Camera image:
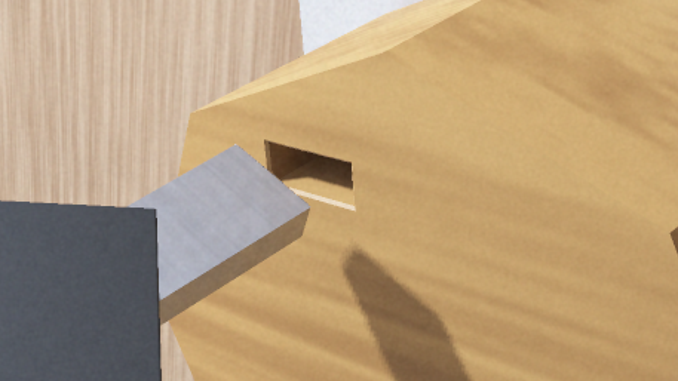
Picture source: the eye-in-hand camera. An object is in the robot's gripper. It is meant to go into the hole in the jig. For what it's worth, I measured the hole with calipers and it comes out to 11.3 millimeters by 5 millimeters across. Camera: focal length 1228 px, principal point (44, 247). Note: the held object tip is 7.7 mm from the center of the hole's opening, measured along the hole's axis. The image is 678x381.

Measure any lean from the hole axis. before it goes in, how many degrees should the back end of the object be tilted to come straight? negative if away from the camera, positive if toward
+6°
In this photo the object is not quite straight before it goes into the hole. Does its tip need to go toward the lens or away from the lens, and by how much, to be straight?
Away from the lens, 6°
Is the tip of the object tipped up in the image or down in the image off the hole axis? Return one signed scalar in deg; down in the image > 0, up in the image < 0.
-1
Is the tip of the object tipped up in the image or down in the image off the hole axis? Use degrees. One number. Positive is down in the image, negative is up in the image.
-1
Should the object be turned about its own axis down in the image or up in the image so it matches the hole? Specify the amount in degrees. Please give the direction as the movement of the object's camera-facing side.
25° up
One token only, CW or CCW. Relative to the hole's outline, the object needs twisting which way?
CCW
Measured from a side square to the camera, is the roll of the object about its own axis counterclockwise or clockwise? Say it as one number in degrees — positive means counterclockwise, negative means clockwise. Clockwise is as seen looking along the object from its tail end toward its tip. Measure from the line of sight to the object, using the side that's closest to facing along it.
30
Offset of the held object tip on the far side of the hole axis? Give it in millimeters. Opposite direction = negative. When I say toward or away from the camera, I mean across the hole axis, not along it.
-3
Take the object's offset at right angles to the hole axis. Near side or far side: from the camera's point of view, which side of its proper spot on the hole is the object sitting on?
Near side
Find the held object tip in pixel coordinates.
(272, 187)
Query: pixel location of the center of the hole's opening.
(308, 174)
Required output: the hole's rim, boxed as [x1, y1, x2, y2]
[266, 142, 352, 207]
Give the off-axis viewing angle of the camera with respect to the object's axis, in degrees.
56
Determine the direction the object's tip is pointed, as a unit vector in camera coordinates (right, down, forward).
[0.79, -0.45, 0.41]
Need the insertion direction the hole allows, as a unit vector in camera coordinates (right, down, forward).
[0.76, -0.42, 0.49]
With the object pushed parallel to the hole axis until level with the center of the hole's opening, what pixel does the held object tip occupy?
(322, 158)
